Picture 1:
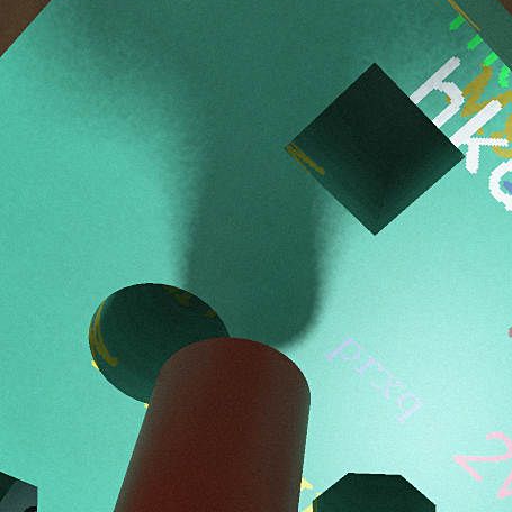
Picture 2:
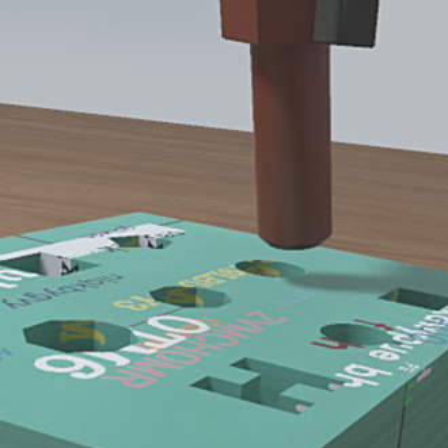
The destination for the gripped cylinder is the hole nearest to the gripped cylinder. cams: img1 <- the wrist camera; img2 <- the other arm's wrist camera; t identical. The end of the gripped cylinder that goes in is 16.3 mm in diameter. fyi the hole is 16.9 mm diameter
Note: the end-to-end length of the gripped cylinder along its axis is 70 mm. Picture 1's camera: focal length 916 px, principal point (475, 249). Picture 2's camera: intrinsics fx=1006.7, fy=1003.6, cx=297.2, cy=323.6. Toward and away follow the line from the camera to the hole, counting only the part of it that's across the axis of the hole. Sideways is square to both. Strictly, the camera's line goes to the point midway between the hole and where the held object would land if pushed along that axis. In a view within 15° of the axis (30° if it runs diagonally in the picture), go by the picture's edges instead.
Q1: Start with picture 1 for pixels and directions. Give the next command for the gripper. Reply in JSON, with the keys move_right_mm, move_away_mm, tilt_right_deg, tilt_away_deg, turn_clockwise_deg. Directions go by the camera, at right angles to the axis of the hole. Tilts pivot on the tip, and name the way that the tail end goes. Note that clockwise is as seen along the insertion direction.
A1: {"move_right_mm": -9.4, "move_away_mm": 6.0, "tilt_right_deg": -8, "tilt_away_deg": -6, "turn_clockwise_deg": 0}
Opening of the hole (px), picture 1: (160, 347)
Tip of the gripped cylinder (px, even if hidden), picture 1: (236, 384)
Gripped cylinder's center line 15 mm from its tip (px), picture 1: (213, 489)
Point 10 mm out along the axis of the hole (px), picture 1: (131, 393)
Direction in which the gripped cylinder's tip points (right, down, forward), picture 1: [-0.07, -0.55, 0.83]
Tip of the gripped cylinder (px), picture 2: (295, 241)
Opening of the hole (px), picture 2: (271, 268)
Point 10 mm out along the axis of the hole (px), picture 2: (275, 226)
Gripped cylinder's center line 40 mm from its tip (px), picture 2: (290, 54)
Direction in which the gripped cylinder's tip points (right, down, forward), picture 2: [0.02, 0.92, 0.39]
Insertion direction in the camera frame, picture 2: [-0.10, 0.96, 0.27]
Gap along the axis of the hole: 9 mm
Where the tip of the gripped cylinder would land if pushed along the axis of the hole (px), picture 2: (291, 280)
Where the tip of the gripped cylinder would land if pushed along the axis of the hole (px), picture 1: (254, 343)
